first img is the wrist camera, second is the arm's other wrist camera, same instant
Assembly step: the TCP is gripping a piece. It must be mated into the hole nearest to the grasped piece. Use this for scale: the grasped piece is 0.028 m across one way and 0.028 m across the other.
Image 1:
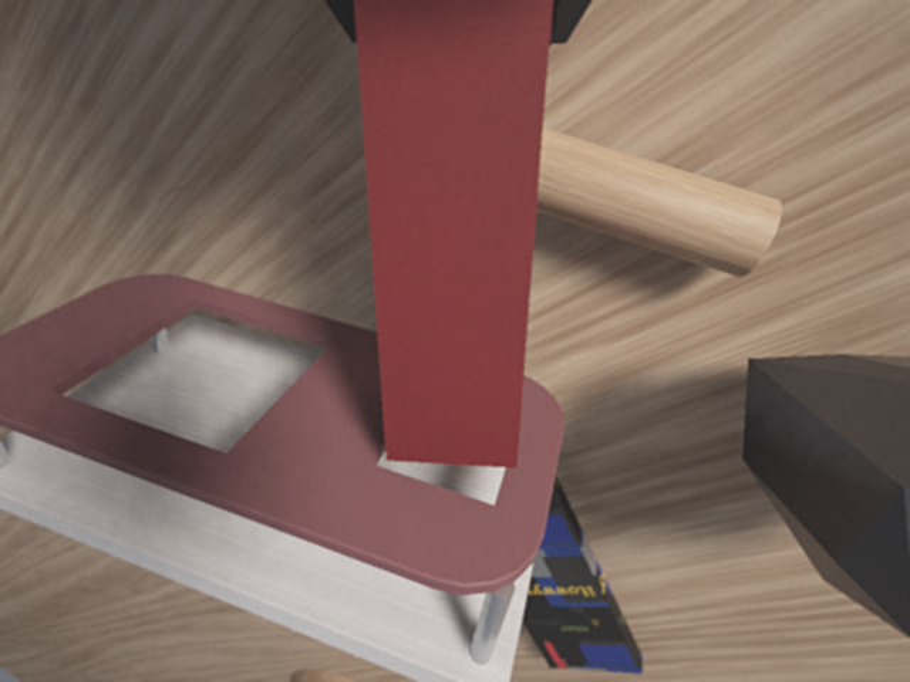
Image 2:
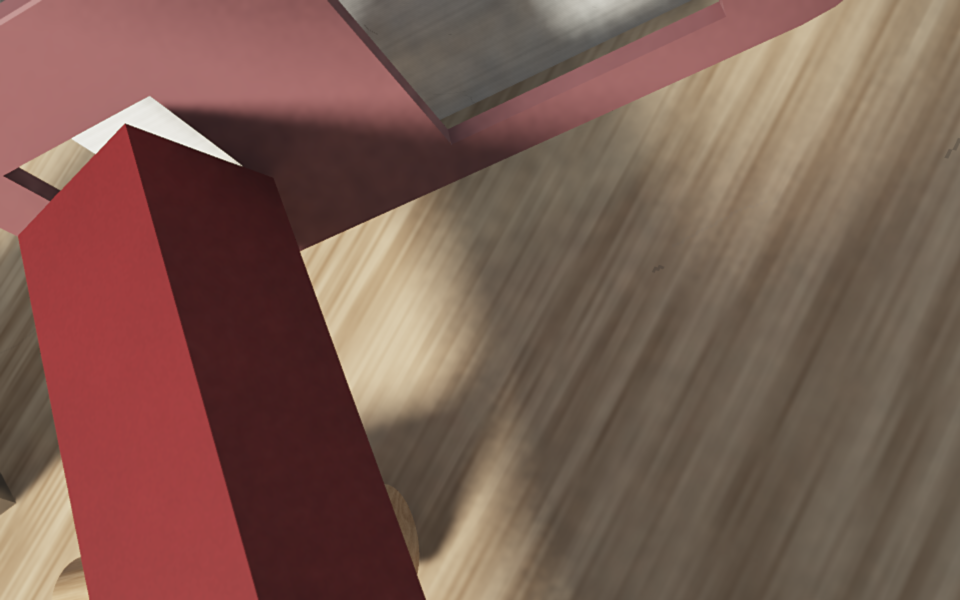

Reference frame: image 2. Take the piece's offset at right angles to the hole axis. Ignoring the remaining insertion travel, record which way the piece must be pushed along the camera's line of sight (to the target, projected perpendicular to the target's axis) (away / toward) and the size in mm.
Toward, 1.3 mm

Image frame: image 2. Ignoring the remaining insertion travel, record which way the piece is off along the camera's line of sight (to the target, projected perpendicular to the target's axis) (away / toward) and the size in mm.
Away, 1.3 mm

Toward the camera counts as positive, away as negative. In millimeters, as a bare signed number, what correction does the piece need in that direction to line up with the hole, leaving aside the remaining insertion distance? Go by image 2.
1.3

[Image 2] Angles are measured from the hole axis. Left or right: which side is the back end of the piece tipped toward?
Right

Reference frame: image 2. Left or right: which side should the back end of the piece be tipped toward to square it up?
Left

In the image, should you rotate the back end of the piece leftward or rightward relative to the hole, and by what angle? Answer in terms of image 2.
Leftward, 10.1°

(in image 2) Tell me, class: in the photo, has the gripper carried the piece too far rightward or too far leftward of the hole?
It has carried it too far rightward.

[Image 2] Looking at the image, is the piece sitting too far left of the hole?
No

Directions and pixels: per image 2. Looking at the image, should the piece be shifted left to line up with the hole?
Yes

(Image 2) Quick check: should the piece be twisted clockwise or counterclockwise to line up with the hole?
clockwise
